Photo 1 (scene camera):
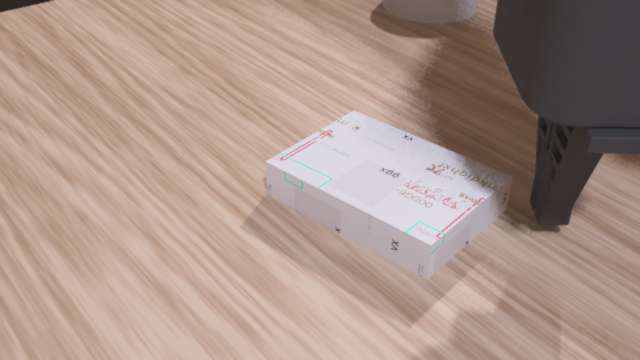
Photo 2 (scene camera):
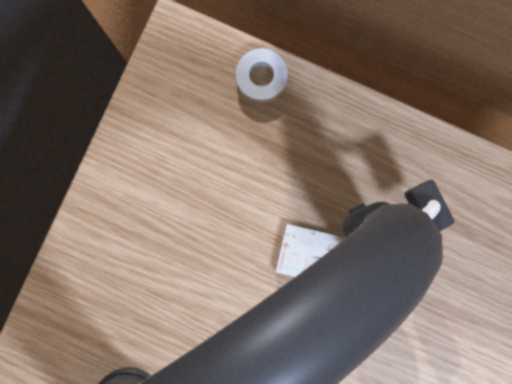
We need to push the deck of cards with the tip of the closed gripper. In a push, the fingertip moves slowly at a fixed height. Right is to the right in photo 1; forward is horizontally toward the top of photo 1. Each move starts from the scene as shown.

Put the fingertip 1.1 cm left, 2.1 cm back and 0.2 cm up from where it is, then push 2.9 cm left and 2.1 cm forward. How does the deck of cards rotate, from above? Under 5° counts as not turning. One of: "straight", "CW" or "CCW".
straight

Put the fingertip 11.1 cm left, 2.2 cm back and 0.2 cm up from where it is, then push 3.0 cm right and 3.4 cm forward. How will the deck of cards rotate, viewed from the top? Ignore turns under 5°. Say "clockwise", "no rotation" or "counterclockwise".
clockwise

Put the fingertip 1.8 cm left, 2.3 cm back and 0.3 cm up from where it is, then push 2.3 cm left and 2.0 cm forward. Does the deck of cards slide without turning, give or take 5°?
Yes

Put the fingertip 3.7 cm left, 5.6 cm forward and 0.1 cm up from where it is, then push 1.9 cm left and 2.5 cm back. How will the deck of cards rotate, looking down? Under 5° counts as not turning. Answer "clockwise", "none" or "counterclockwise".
none

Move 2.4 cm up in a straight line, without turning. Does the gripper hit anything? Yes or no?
No
